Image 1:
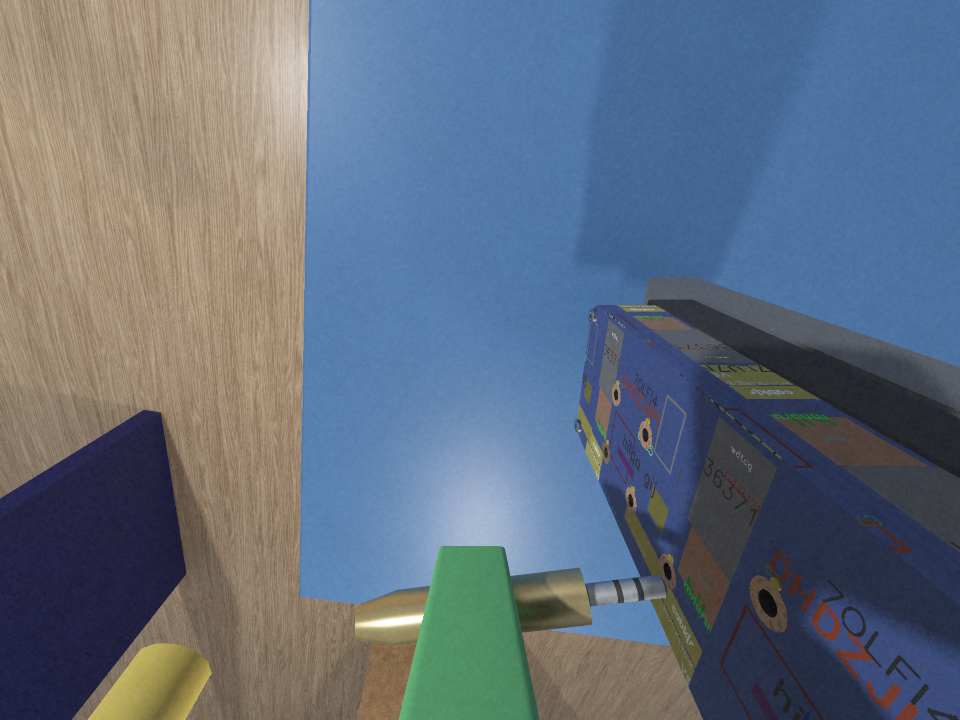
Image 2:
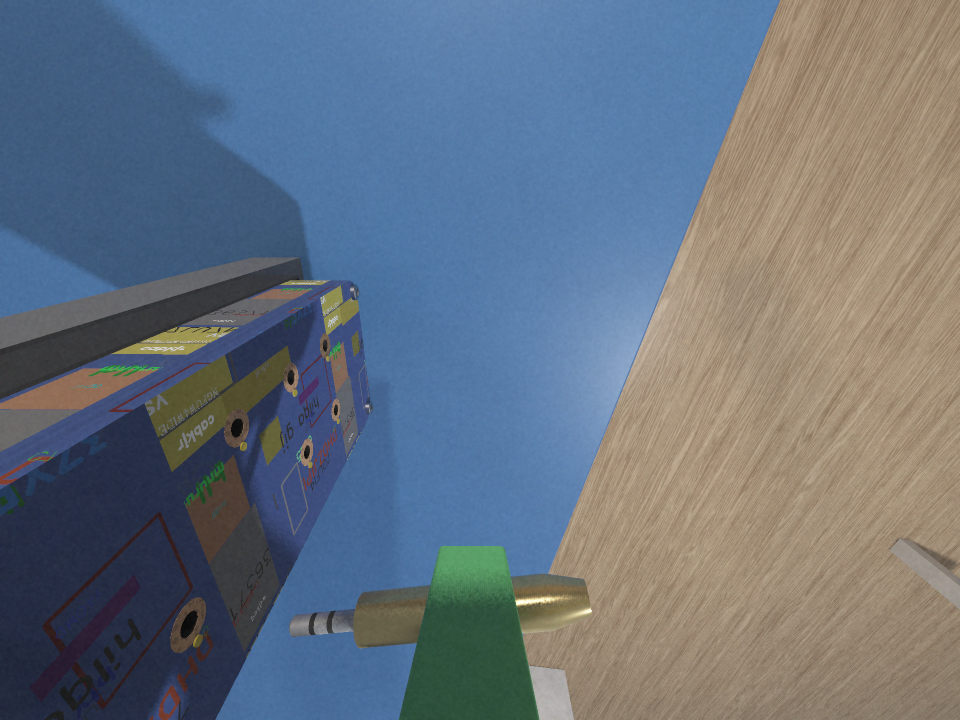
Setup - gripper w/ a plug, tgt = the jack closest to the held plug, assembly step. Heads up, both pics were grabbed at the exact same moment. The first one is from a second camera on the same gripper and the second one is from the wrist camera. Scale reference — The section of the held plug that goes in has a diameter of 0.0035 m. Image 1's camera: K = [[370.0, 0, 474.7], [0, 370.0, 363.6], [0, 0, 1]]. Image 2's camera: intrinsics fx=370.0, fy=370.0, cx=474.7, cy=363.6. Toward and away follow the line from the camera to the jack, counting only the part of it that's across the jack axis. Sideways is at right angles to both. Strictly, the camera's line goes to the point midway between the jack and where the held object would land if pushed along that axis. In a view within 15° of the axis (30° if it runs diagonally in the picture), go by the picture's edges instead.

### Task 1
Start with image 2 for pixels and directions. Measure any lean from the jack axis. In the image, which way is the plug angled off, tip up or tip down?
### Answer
Tip down
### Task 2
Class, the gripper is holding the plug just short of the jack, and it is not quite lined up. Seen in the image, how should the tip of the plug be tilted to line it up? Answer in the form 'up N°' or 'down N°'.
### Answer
up 5°
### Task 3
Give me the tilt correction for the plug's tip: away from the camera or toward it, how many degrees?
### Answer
Toward the camera, 9°
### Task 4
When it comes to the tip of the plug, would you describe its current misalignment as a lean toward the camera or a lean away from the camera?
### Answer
Away
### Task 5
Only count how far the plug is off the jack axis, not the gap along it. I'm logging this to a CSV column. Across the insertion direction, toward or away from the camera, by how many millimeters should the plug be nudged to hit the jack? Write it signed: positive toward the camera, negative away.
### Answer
3
